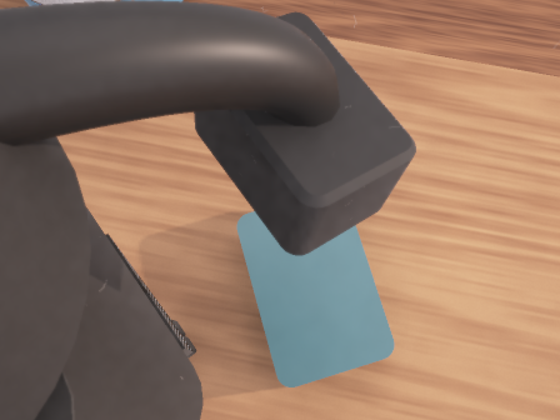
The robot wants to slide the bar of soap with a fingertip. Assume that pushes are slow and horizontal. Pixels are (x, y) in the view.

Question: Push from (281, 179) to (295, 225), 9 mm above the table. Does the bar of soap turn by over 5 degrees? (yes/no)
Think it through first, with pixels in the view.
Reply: In the view, it goes mostly down.
The center of mass is at (314, 288).
The push's line passes through the center of mass.
Pushing down, through the center of mass, slides it with almost no turn.
Answer: no
